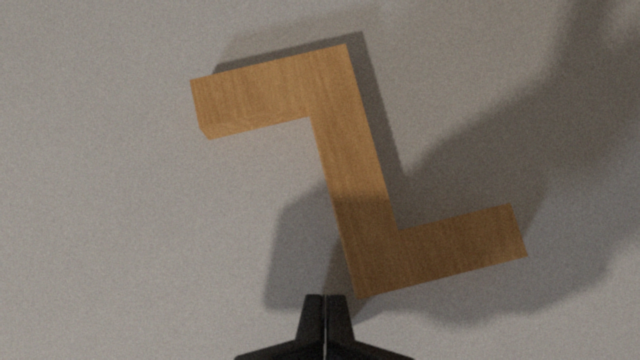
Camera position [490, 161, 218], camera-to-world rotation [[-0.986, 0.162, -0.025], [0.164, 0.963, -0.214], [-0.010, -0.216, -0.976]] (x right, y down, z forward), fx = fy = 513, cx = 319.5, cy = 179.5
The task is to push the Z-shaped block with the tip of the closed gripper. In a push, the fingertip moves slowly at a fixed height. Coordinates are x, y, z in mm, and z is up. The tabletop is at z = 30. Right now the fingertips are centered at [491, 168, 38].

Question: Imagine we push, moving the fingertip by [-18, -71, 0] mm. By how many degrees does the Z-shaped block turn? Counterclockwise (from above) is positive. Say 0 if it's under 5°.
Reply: 0
